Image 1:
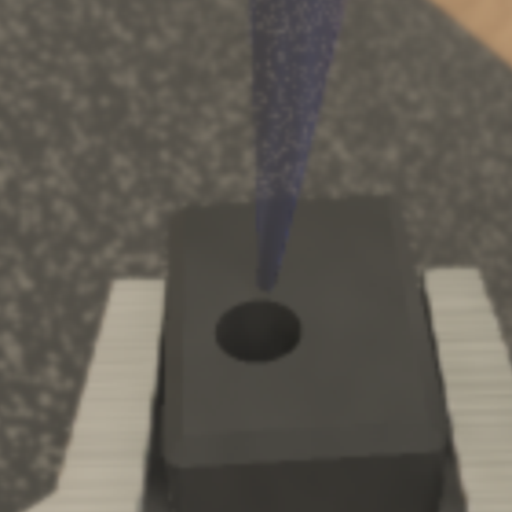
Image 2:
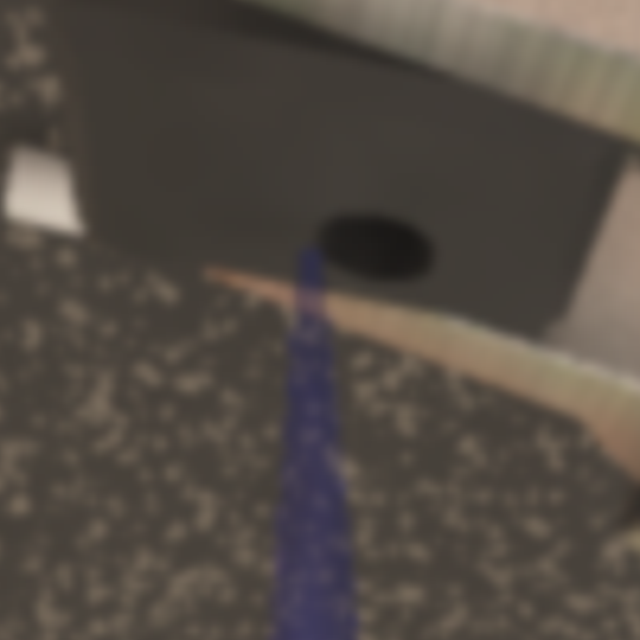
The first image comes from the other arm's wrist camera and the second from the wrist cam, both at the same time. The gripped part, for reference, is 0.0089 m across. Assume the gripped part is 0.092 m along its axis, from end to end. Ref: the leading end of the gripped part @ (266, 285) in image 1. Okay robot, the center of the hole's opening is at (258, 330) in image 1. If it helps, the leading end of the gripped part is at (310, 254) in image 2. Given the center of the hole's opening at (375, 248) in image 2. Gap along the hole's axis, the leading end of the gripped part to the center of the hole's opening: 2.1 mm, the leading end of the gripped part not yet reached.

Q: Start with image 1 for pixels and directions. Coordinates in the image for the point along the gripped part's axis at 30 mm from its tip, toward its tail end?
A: (288, 79)
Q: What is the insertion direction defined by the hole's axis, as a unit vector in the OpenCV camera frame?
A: [0.03, 0.68, 0.74]
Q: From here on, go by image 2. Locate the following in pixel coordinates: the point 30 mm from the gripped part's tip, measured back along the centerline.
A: (314, 629)
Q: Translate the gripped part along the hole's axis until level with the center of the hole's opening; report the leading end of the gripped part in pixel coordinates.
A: (315, 228)
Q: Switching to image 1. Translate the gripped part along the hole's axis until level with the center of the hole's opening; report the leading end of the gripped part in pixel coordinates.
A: (267, 299)
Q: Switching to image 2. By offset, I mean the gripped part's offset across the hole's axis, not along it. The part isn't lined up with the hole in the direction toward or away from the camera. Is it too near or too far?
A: Too near
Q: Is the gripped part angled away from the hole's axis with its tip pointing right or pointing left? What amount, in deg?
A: left, 11 deg
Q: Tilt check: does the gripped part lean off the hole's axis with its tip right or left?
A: left
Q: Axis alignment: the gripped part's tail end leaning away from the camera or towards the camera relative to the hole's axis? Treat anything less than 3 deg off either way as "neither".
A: towards
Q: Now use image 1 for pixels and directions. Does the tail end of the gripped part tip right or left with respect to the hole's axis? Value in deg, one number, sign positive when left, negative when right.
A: -5
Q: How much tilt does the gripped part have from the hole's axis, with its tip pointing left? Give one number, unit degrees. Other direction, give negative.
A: 5
